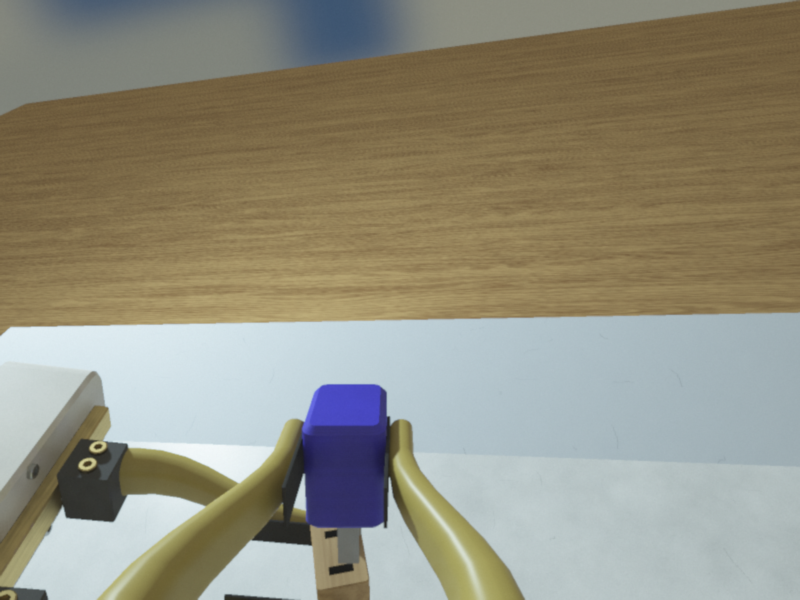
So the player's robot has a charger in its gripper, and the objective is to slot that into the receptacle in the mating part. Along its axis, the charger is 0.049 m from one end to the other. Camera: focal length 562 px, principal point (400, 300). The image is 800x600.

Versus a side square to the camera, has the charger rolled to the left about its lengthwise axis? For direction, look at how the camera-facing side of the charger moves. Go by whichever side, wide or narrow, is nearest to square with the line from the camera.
yes

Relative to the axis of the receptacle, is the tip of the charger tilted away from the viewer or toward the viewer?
toward

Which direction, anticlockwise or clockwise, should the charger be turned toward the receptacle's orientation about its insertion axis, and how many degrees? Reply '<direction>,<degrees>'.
anticlockwise,12

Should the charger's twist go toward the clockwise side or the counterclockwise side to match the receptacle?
counterclockwise

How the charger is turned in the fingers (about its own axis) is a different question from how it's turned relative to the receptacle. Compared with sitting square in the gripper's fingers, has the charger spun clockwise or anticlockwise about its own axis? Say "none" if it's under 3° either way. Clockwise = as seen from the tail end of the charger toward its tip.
none

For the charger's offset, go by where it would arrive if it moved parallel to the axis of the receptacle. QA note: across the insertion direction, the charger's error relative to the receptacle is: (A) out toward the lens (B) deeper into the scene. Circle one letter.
A

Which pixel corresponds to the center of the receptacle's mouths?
(338, 550)

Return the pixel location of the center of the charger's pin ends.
(350, 548)

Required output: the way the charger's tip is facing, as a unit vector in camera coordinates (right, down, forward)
[-0.01, 0.97, 0.26]

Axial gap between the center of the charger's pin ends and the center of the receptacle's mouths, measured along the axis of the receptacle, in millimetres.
2.2 mm

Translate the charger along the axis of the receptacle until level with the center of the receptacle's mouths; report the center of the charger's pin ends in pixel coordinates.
(350, 552)
